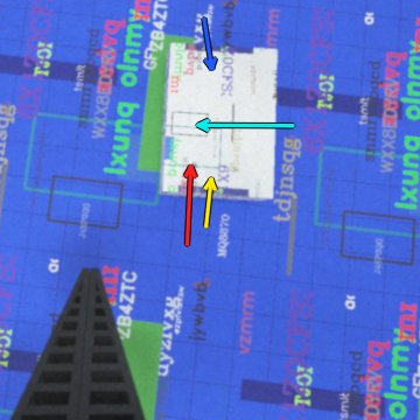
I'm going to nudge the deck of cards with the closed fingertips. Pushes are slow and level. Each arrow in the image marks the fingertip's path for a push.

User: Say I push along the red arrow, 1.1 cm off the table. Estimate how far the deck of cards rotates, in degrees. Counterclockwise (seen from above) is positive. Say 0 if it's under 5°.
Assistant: -7

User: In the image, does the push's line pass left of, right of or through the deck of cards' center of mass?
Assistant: Left of it

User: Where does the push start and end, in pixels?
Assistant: From [187, 244] to [190, 166]
